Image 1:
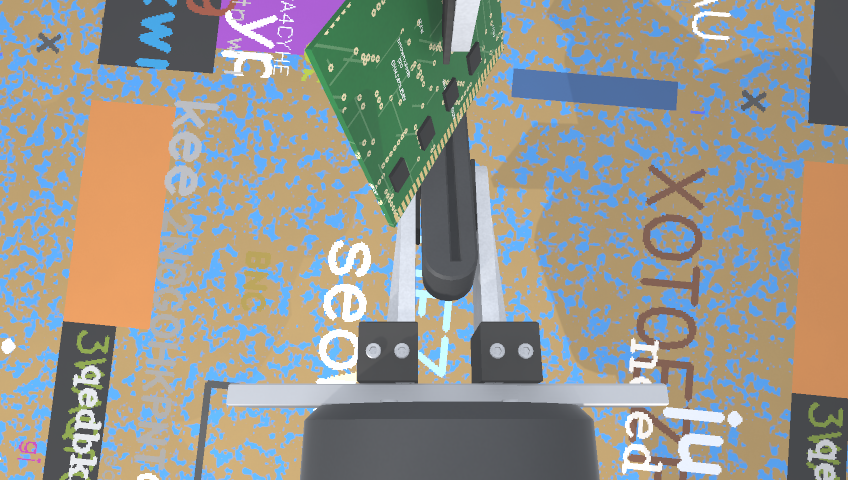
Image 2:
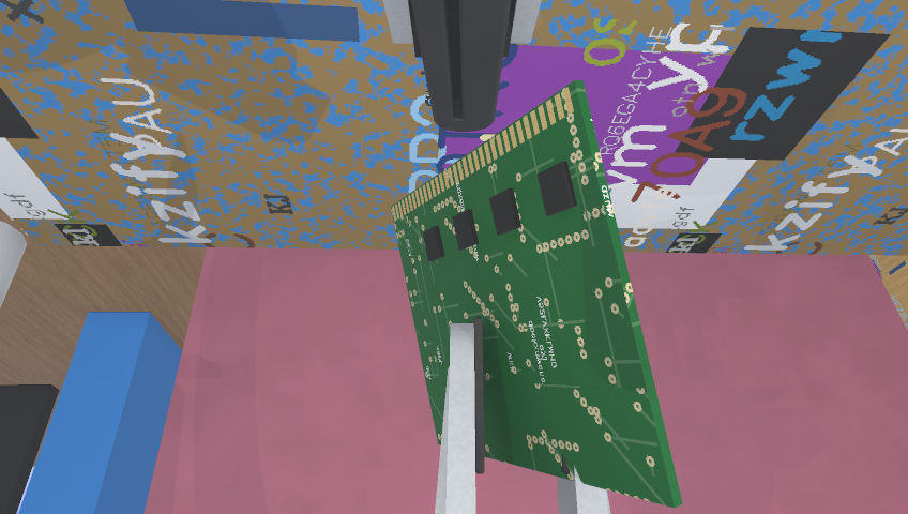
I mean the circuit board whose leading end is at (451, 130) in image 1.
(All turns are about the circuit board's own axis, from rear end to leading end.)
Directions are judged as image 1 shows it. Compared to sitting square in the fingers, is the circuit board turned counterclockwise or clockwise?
Clockwise
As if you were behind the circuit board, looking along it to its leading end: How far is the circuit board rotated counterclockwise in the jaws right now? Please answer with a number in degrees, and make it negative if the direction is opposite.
-30
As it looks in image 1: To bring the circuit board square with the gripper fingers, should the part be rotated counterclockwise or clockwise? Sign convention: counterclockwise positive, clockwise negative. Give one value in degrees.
30
